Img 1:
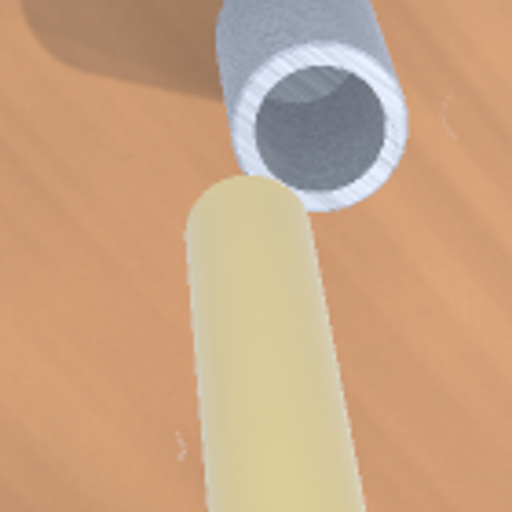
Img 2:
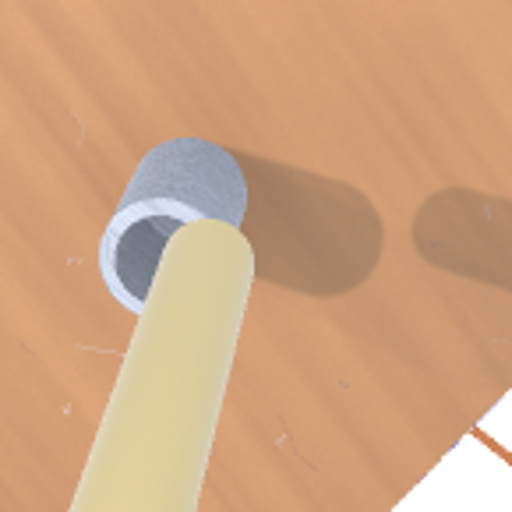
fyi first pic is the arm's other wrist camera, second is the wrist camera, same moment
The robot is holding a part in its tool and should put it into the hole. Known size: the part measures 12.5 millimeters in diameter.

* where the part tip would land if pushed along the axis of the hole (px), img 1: (239, 182)
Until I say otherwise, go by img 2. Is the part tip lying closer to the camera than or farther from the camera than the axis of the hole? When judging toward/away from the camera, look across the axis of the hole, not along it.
closer
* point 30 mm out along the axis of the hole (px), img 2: (128, 339)
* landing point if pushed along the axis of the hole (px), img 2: (220, 228)
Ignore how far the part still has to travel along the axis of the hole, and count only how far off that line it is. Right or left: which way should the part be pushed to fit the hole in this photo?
It should be pushed to the left.
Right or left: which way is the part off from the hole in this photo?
It's off to the right.
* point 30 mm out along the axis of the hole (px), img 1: (348, 239)
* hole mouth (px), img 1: (320, 129)
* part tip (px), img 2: (208, 263)
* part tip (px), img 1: (248, 234)
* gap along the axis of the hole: 14.5 mm
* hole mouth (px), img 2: (161, 261)
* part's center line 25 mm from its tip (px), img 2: (186, 334)
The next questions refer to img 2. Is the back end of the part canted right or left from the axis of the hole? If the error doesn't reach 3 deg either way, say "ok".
ok
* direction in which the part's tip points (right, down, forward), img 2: [0.17, -0.51, 0.85]
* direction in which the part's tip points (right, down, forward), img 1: [-0.06, -0.51, 0.86]
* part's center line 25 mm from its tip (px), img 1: (262, 335)
